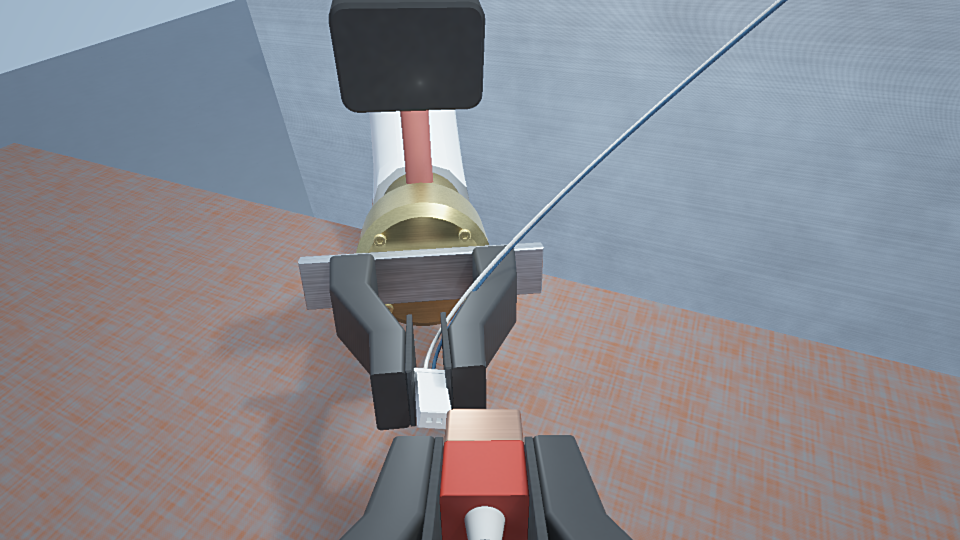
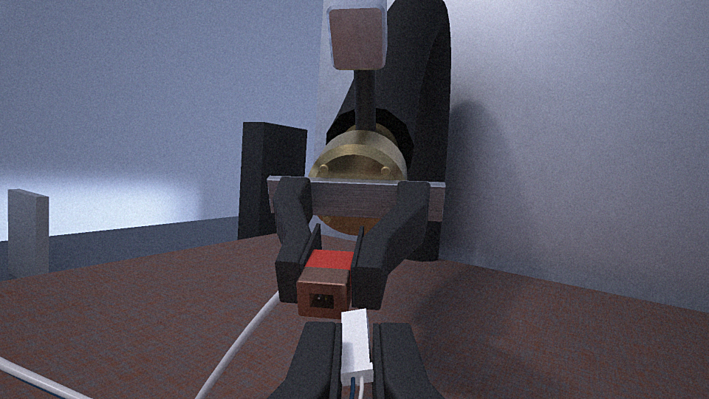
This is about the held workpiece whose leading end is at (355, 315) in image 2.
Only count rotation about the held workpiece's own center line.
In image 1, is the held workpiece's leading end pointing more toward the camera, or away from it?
Toward
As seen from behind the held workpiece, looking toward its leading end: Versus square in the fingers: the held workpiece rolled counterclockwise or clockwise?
Counterclockwise
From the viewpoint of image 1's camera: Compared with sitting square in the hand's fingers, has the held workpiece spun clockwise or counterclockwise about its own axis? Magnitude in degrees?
11° clockwise
